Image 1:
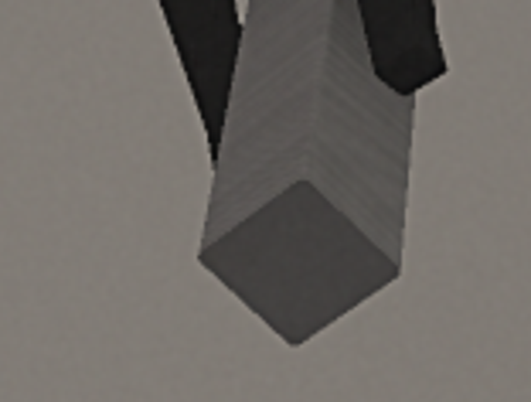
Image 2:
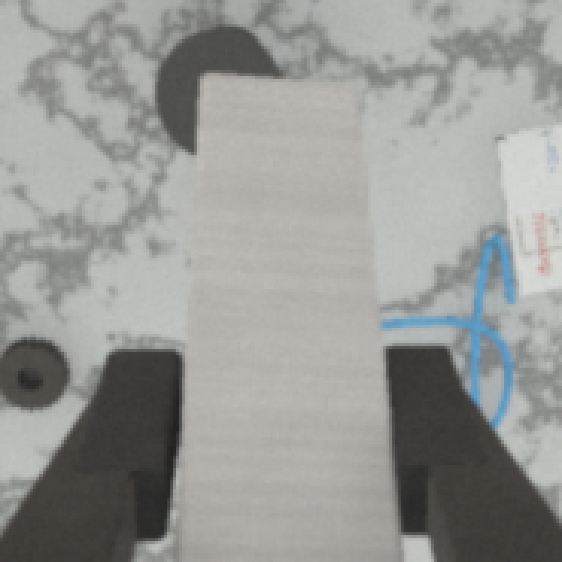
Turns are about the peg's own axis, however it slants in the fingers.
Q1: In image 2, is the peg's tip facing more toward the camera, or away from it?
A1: away
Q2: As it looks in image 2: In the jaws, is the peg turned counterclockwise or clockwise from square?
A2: clockwise
